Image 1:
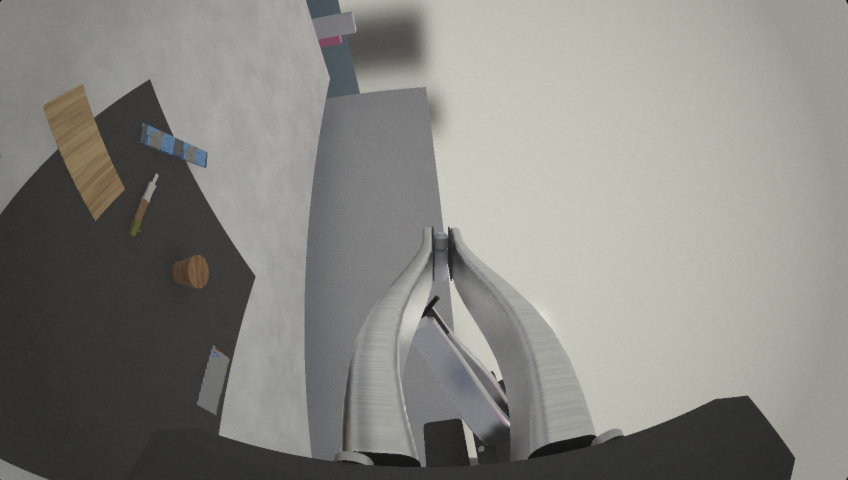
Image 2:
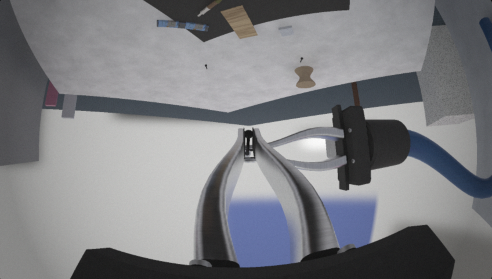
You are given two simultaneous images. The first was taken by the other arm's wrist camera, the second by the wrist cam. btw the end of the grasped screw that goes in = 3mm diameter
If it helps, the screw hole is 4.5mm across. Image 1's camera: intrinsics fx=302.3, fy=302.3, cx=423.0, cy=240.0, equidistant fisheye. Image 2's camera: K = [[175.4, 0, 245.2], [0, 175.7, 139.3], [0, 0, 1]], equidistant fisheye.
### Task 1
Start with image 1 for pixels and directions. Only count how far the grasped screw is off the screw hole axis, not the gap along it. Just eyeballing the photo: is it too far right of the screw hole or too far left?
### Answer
It's too far left.
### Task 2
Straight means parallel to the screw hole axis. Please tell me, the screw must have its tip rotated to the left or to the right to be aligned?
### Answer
To the left.
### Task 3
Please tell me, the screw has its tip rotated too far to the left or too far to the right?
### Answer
Too far to the right.
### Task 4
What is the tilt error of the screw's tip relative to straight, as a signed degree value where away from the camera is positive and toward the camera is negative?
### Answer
+6°
